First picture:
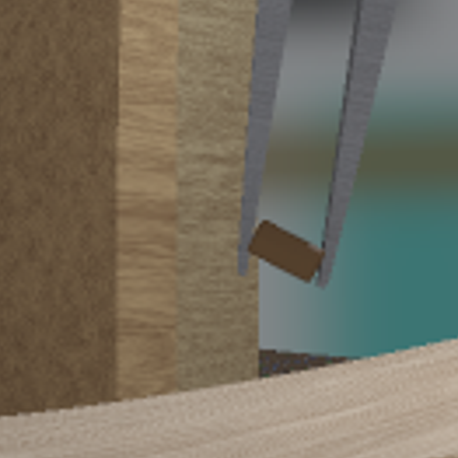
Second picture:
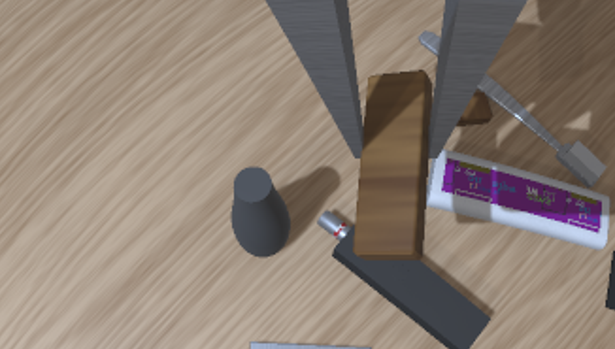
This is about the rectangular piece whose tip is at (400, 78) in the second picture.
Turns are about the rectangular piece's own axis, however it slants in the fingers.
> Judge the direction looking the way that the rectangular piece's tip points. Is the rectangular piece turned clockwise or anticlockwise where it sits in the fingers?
anticlockwise

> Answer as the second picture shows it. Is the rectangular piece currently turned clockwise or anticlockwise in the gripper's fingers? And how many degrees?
18.9 degrees anticlockwise
